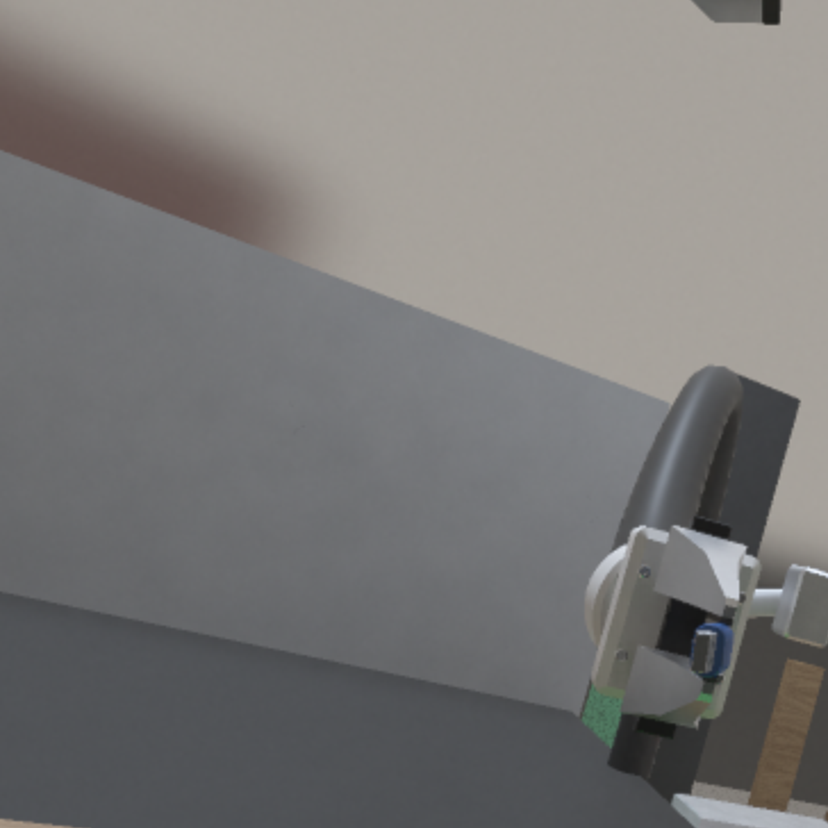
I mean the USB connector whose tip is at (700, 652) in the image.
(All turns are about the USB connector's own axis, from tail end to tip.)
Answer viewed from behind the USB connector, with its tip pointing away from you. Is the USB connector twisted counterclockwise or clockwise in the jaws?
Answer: clockwise
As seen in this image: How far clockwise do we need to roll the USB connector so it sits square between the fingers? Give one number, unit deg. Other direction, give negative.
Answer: +7
